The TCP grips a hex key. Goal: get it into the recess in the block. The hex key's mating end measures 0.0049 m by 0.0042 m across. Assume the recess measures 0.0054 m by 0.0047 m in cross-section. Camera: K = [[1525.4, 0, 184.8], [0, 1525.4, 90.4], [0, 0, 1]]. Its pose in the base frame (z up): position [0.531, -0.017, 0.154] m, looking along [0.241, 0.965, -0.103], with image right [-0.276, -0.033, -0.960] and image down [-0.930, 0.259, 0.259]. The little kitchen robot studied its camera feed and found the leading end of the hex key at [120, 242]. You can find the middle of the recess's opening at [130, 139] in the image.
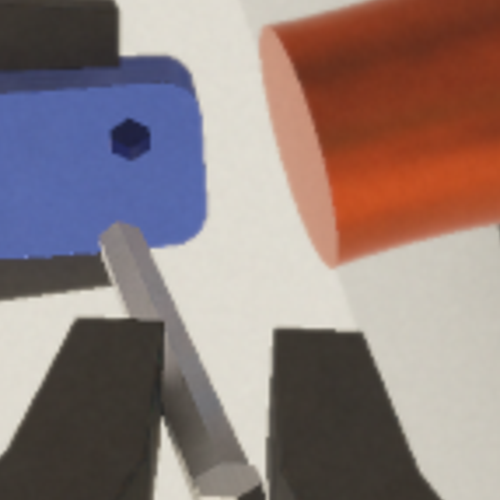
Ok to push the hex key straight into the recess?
Not yet. Tilt the hex key's tail end 7 degrees to the left, pivoting on its leading end. Roll it 5 degrees clockwise, as seen from its tail end. Shift the hex key 1.5 mm to the right and 3.2 mm nearer to the camera. Then slide it straight in.
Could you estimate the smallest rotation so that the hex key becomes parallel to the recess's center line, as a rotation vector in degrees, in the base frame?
[-6, 3, 2]
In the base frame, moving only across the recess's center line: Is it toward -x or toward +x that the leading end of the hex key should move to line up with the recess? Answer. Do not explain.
+x
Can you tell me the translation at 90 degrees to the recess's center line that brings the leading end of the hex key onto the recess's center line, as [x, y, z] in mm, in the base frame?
[2.4, -1.5, -2.1]
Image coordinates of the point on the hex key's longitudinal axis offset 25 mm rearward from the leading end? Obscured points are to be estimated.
[160, 336]
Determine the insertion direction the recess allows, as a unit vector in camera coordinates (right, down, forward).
[-0.05, -0.24, 0.97]
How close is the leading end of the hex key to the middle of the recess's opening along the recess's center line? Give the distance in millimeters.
27.3 mm
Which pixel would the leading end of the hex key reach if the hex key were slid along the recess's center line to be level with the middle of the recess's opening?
[118, 166]
